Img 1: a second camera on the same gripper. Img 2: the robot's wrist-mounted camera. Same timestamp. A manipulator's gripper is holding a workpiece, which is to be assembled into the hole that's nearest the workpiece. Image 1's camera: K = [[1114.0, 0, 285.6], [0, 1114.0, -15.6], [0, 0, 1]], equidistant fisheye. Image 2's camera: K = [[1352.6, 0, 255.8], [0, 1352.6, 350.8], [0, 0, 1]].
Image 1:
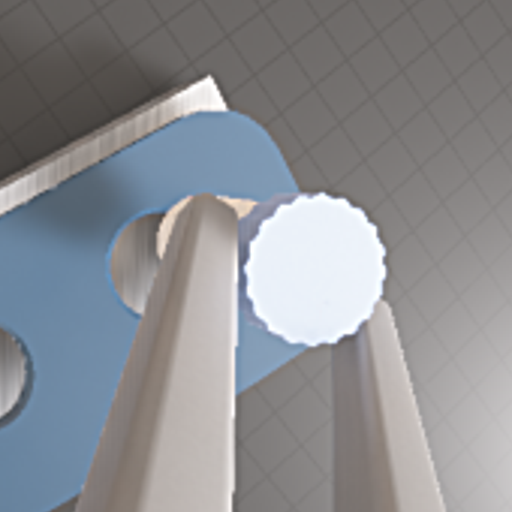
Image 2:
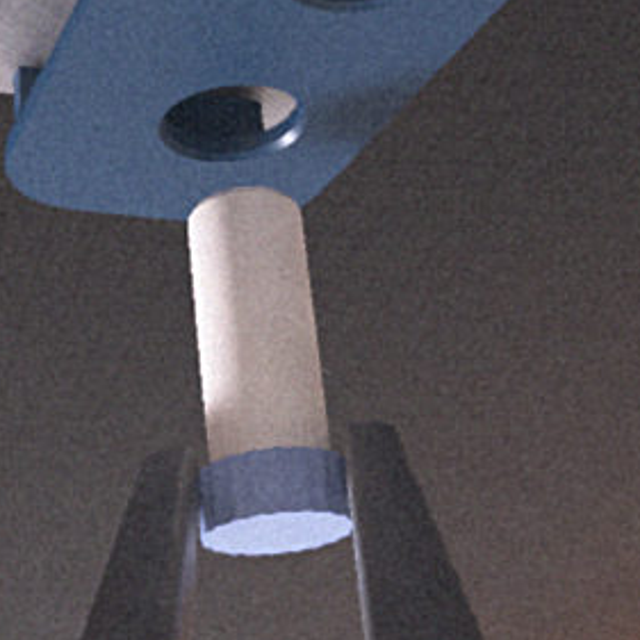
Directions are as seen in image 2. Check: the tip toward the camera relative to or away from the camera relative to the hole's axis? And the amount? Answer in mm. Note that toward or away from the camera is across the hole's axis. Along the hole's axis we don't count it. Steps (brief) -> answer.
Image 2: tip at [243, 212], hole at [232, 125]
Image 1: tip at [200, 241], hole at [163, 265]
Let g be the gap along the axis, d the offset away from image 2's camera, and s the offset to the right in image 2
s ≈ 0.2 mm
In image 2 it looks 10.2 mm out along the axis: 0.87 g + 0.5 d = 10.2
In image 1 it looks -4.6 mm across the axis (down is positive): -0.93 d - 0.35 s = -4.6
Solving: g = 8.9 mm, d = 4.9 mm
Answer: Away, 4.9 mm
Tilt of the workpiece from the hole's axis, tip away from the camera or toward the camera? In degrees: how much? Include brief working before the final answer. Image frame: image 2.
If it were straight, the workpiece would be seen about 64° from end-on
It's seen about 61° from end-on
Its rear end leans 64 - 61 = 3° toward the camera, so its tip points away from the camera
Answer: Away, 3 degrees
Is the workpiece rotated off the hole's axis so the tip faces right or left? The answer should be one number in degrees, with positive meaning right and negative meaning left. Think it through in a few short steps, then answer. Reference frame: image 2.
Tip at [243, 212]
30 mm back along its center line: [269, 451]
If it were straight, that would be at [270, 454]
The difference has a component of 0.0 px right
At about 9.05 px/mm, that's 0.0 / 9.05 = 0.0 mm
Its rear end leans asin(0.0 / 30) = 0° that way
Answer: 0
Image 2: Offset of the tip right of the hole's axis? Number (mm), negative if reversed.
0.2
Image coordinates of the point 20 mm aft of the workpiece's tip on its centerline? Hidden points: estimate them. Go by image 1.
[252, 254]
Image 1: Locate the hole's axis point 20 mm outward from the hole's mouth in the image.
[210, 277]
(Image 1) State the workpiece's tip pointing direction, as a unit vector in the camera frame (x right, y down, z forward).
[-0.39, 0.13, 0.91]
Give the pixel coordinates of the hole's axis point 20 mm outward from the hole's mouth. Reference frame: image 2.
[249, 280]
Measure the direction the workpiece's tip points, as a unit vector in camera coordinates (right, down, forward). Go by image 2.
[-0.10, -0.92, 0.39]
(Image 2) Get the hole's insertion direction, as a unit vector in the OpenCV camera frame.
[-0.10, -0.93, 0.35]
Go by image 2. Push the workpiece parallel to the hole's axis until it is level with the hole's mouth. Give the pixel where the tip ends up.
[236, 145]
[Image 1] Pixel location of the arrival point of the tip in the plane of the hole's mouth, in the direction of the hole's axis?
[180, 238]
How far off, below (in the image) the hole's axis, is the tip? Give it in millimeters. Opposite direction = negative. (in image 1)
-4.5
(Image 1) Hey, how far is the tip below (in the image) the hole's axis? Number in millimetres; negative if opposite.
-4.5
